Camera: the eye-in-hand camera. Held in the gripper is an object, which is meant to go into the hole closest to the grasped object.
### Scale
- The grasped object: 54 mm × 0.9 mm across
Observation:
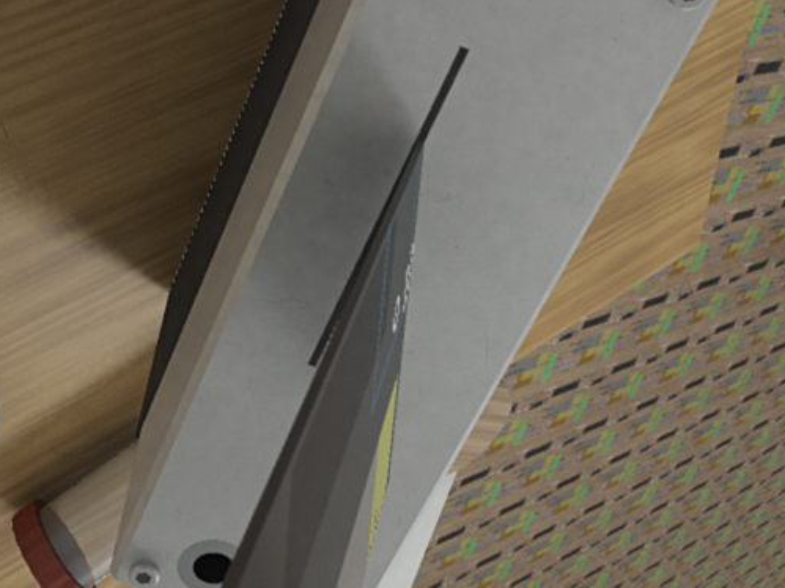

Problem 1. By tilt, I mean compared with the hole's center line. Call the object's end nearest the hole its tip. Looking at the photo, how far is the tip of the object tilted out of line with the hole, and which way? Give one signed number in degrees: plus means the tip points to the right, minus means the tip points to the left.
12°
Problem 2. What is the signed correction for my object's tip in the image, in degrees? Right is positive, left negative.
-12°
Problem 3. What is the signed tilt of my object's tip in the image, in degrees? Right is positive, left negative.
12°
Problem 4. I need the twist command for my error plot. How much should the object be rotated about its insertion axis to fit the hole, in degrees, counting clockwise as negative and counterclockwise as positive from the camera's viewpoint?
-19°
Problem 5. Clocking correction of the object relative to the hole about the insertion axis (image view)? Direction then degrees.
CW 19 deg
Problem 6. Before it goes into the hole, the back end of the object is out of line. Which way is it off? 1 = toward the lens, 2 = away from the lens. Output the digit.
1
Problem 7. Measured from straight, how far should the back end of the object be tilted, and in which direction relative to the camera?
9°, away from the camera
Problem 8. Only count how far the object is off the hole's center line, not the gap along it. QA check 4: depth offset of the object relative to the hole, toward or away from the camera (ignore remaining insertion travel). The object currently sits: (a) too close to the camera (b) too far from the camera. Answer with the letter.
b
